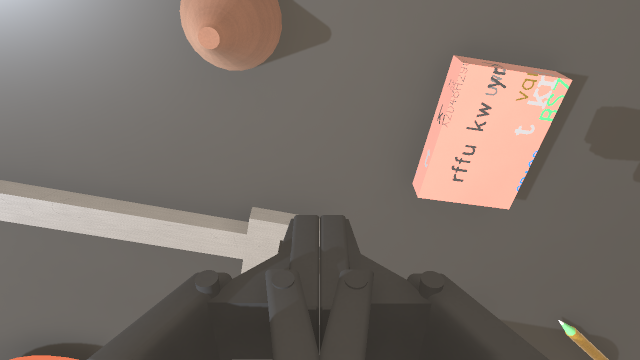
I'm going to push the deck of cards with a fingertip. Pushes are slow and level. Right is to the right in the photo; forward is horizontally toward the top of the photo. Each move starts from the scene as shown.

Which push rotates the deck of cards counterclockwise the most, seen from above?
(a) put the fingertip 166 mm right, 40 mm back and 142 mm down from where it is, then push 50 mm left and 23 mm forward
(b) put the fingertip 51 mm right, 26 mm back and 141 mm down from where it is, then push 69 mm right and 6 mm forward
(a)

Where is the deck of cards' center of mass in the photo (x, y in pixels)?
(483, 137)

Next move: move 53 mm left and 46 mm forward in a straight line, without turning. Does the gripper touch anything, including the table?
No

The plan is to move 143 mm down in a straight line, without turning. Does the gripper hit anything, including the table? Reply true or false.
false

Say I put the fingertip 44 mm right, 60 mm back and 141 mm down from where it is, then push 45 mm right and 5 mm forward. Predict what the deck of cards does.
It slides, and turns counterclockwise by about 25° (seen from above).

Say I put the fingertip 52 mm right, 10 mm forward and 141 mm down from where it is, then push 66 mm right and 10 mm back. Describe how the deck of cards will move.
It slides, and turns clockwise by about 45° (seen from above).

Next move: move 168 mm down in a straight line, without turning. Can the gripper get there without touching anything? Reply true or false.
false

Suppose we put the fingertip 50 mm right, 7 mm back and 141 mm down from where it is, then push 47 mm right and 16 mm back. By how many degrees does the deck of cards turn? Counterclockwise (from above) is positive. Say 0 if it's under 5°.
-11

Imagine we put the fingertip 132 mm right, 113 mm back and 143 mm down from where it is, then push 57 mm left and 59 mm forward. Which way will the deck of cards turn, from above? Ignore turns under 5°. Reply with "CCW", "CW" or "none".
CW

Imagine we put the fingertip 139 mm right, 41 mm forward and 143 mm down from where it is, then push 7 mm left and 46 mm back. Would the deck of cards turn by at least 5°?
Yes

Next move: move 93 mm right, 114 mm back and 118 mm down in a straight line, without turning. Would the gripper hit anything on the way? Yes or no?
No
